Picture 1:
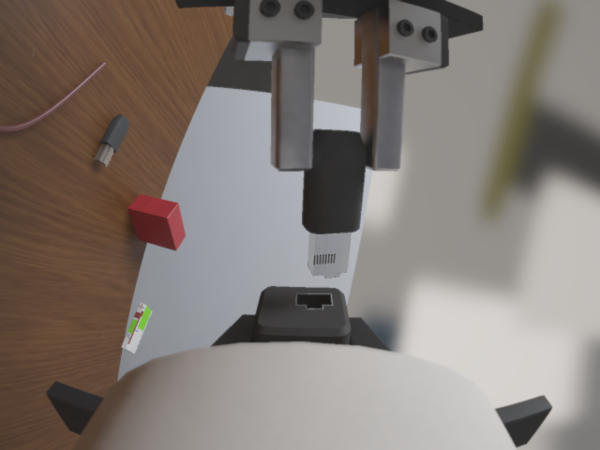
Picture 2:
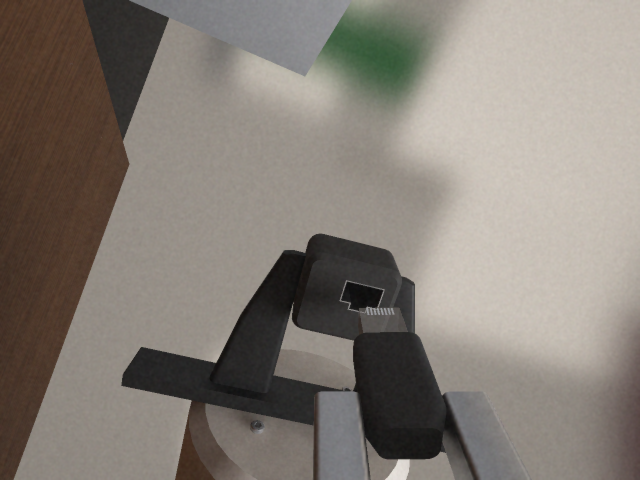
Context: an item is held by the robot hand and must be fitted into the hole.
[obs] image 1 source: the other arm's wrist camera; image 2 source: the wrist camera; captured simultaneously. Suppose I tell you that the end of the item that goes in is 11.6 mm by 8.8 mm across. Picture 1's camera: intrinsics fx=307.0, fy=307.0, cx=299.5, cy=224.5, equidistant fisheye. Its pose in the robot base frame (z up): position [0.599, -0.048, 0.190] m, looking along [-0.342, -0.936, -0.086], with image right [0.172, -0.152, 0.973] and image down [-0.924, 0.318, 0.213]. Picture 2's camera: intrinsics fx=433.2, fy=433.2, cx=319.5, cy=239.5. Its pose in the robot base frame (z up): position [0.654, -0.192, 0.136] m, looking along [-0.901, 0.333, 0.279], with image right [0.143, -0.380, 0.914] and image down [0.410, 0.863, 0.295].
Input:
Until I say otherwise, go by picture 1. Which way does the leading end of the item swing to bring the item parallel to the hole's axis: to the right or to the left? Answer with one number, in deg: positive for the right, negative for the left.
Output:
1

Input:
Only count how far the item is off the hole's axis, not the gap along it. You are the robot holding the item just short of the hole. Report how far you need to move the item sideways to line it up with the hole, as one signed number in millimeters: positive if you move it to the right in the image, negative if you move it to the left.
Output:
-3.8 mm

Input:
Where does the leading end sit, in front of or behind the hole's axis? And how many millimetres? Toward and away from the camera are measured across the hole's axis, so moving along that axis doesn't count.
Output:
Behind, 0.4 mm

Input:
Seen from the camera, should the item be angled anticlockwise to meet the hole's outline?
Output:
No
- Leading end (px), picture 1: (327, 269)
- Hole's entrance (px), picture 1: (314, 299)
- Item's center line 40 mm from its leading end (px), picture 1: (336, 145)
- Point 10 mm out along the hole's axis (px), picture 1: (315, 274)
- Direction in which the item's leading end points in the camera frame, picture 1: [-0.04, 0.94, 0.35]
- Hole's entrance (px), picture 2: (362, 295)
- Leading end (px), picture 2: (378, 317)
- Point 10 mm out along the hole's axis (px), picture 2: (365, 311)
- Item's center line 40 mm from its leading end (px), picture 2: (405, 426)
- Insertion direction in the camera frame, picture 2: [0.00, -0.36, 0.93]
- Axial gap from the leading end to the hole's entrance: 11.6 mm
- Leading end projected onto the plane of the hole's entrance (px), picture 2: (373, 297)
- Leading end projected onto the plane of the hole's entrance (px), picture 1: (325, 299)

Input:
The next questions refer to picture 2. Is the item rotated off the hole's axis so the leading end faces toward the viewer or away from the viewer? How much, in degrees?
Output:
Toward, 2°

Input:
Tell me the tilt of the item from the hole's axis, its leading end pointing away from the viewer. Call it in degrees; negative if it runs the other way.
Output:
-2
